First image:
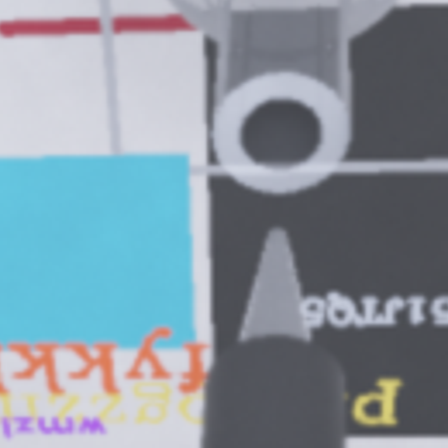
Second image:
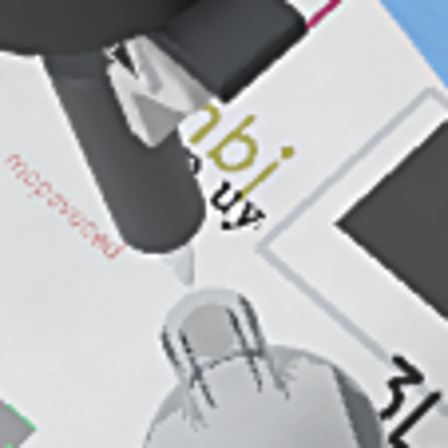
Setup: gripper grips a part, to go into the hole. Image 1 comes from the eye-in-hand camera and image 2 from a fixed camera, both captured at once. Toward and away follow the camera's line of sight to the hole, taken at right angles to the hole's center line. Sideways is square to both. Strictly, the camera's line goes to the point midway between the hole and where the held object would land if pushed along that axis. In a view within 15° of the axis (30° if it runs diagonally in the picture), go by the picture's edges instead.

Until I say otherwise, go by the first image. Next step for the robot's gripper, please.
It's lined up and straight, so guide it straight in.
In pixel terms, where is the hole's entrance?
(280, 134)
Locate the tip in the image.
(277, 235)
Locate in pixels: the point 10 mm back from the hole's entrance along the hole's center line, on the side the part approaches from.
(279, 181)
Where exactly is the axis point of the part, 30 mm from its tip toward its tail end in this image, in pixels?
(273, 405)
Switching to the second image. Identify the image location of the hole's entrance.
(209, 330)
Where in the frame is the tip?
(189, 281)
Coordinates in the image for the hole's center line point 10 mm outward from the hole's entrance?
(200, 307)
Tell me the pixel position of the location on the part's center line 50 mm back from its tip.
(134, 151)
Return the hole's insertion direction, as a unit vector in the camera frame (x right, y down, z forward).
[-0.01, 0.52, 0.85]
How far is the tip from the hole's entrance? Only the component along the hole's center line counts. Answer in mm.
21 mm
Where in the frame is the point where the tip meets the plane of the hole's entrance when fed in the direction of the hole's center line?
(209, 331)
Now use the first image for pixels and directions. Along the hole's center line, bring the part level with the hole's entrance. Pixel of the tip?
(280, 133)
